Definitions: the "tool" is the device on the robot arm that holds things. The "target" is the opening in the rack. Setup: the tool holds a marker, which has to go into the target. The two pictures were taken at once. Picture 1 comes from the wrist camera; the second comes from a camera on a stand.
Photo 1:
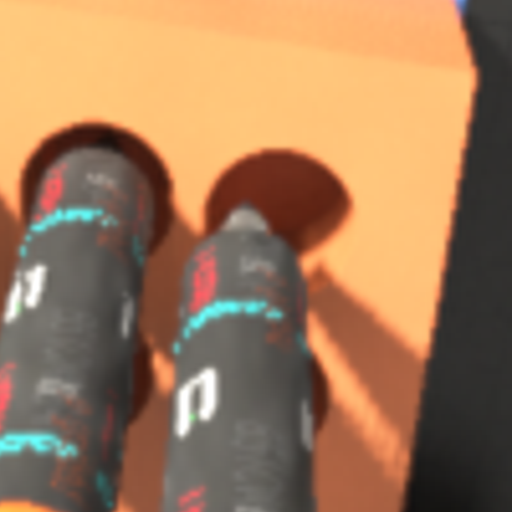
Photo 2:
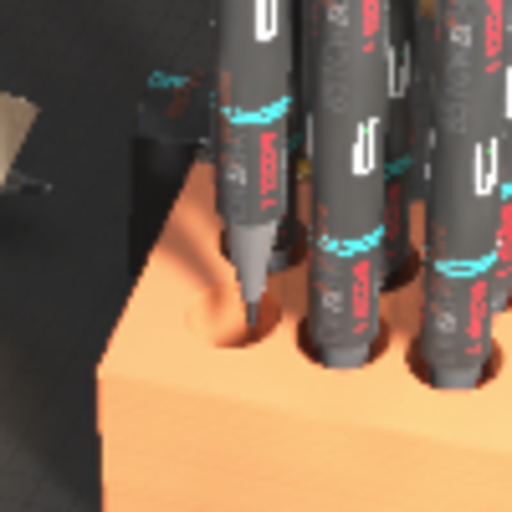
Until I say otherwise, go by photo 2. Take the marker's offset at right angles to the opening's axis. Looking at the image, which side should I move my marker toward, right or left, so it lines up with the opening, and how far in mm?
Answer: Left, 3.4 mm
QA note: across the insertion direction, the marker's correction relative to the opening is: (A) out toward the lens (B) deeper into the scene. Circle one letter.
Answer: B
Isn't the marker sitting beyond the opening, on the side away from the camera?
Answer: No
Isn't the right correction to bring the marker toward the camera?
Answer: No
